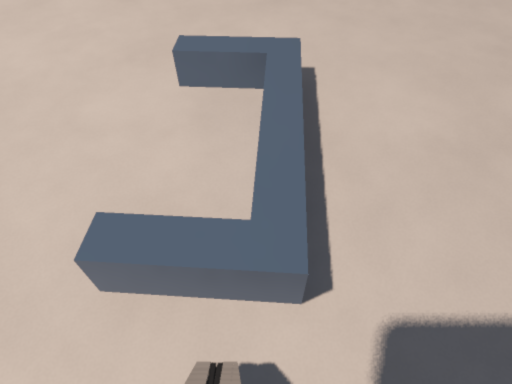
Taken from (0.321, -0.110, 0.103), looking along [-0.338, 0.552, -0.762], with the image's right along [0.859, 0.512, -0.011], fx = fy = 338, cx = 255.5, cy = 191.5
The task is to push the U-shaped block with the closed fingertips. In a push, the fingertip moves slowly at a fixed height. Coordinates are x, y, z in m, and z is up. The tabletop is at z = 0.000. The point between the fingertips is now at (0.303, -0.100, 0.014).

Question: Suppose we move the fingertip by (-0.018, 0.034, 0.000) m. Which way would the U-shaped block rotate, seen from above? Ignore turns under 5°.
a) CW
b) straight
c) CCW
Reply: b
